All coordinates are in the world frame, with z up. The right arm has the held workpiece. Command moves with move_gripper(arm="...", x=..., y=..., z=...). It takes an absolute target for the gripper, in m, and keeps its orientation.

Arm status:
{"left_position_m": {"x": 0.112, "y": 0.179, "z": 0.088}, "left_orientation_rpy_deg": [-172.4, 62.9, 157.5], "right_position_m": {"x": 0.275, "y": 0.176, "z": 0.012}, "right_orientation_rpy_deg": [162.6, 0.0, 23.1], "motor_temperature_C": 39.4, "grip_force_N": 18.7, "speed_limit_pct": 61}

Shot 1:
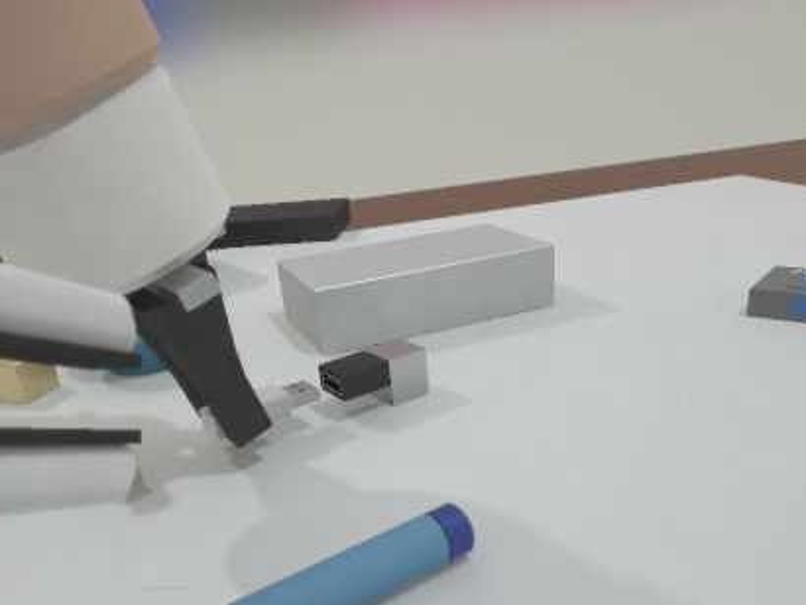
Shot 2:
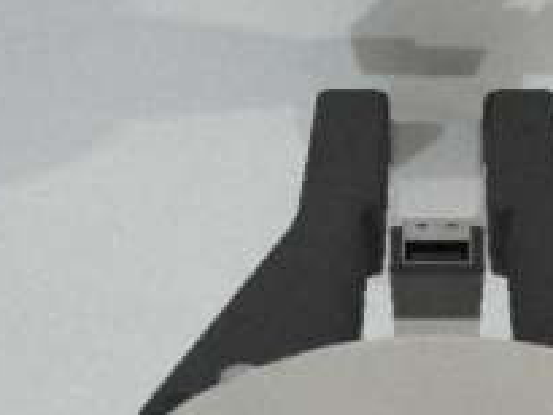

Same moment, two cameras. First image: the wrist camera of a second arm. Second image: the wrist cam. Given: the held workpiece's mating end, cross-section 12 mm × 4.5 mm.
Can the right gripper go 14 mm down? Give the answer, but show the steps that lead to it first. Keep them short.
Now at {"x": 0.275, "y": 0.176, "z": 0.012}
Move by {"x": 0.000, "y": 0.000, "z": -0.014}
x: 0.275 + 0.000 = 0.275
y: 0.176 + 0.000 = 0.176
z: 0.012 - 0.014 = -0.002
So: move_gripper(arm="right", x=0.275, y=0.176, z=-0.002)
